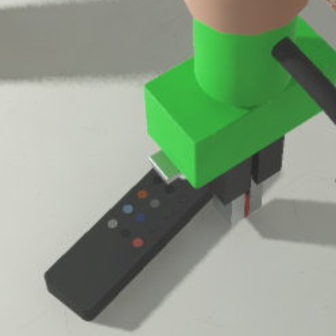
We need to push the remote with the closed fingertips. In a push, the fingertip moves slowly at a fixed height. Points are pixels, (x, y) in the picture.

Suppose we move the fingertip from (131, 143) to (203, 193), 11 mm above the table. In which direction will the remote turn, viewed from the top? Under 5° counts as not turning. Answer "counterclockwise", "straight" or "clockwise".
clockwise

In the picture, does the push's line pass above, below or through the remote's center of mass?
Above it

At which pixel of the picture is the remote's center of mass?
(144, 220)

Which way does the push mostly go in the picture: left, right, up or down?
right
